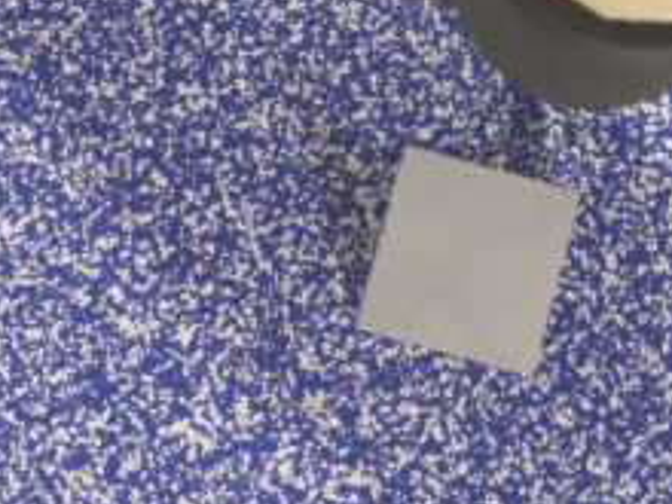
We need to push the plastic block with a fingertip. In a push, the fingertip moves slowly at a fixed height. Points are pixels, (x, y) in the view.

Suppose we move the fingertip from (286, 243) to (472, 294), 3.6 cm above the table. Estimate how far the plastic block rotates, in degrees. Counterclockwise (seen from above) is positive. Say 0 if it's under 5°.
28
